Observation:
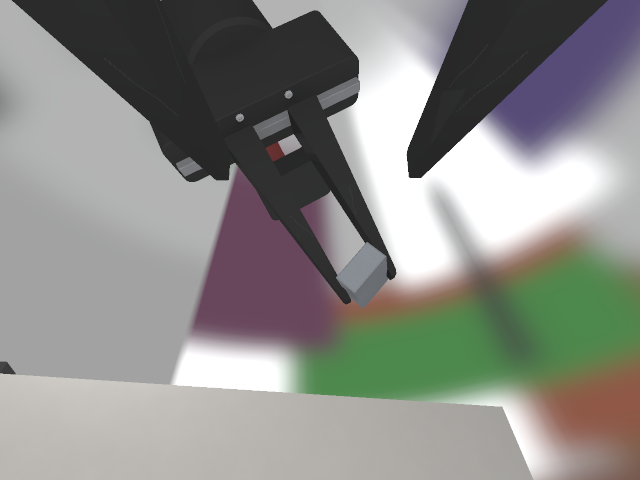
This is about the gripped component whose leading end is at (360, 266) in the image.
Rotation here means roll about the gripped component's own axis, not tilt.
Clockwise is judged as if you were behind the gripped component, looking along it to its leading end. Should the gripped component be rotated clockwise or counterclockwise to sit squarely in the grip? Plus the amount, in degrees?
counterclockwise, 19 degrees

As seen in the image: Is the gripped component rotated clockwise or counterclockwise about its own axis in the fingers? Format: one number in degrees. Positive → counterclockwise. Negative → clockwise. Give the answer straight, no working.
+19
